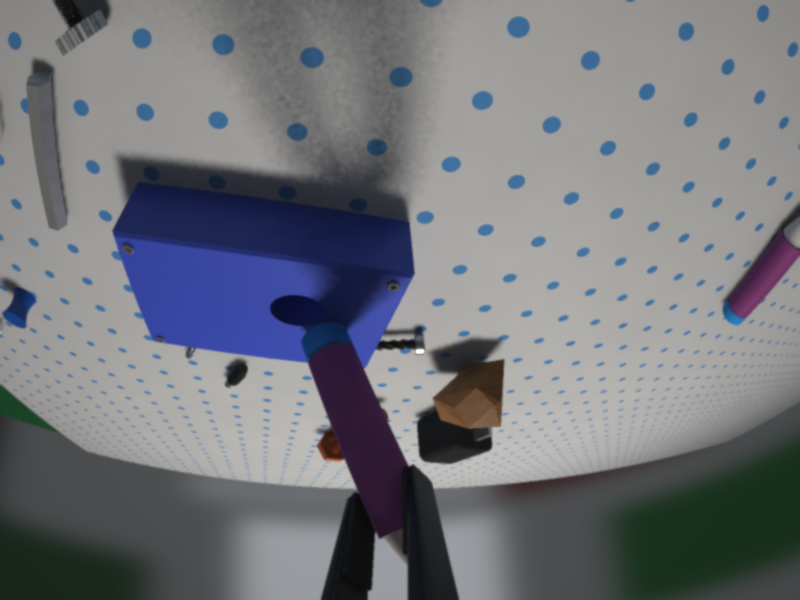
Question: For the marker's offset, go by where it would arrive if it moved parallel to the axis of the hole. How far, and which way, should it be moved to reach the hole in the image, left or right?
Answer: 10 mm left

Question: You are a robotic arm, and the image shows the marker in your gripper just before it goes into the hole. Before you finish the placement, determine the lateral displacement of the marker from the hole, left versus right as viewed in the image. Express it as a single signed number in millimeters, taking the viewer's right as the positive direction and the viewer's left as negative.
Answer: +10 mm

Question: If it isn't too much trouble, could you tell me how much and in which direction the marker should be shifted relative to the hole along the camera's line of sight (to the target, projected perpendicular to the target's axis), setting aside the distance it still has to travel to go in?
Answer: 10 mm toward the camera

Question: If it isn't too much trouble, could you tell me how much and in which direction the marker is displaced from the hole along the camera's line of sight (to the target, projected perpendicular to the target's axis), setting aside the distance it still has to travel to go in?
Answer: 10 mm away from the camera

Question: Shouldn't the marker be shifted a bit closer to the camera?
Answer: Yes

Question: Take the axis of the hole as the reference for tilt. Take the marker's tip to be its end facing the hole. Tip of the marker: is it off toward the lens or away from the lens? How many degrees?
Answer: Away from the lens, 5°

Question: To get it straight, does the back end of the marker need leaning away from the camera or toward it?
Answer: Away from the camera

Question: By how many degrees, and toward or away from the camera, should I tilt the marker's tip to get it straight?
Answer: 5 degrees, toward the camera.

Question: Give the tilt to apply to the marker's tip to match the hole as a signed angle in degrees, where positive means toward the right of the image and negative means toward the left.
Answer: +20°

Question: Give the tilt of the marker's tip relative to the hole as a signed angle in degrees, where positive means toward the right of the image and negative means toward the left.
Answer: -20°

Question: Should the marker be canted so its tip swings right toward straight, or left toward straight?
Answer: Right
